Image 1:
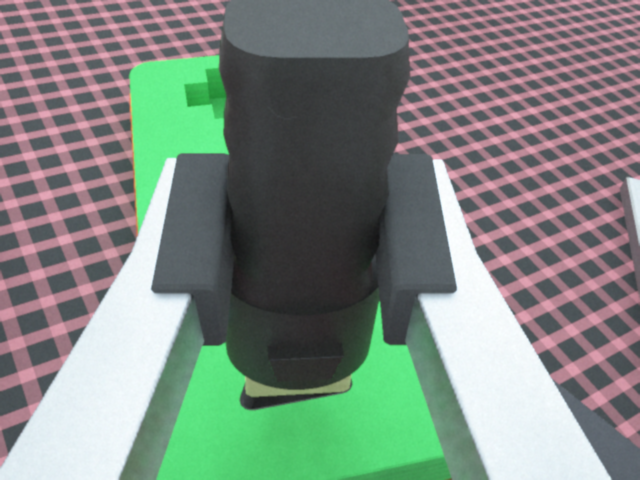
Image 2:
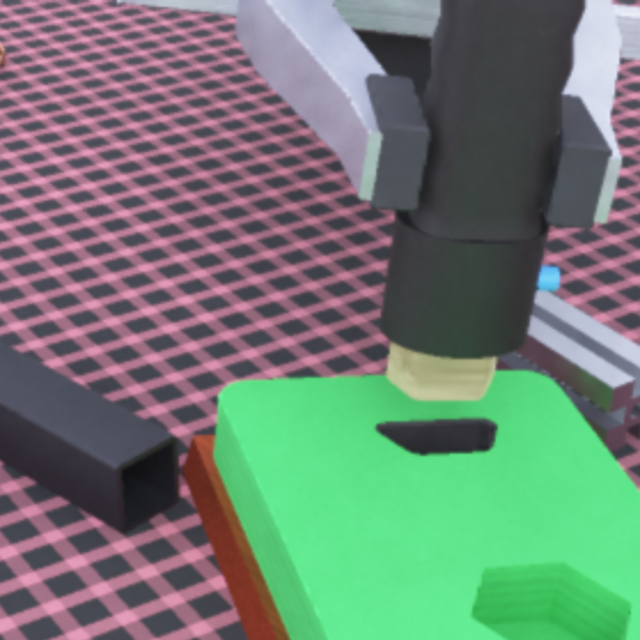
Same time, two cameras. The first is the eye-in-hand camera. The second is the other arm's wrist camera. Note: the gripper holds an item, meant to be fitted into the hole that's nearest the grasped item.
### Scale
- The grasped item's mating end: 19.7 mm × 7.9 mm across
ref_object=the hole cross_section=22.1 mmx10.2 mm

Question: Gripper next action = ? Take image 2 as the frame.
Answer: Roll the item 8° anticlockwise, as seen from its rear end. Shift the item 2 mm to the right and 4 mm nearer to the camera. Then guide it straight in.
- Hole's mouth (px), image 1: [293, 377]
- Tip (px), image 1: [296, 376]
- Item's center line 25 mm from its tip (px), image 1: [301, 296]
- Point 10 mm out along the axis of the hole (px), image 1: [293, 350]
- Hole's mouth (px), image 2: [442, 436]
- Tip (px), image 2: [443, 389]
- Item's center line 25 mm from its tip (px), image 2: [465, 260]
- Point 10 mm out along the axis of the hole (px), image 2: [452, 387]
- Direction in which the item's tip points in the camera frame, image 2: [-0.09, 0.77, 0.63]
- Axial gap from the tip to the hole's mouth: 7 mm
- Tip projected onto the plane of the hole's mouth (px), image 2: [436, 424]
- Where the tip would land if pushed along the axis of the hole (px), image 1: [296, 395]
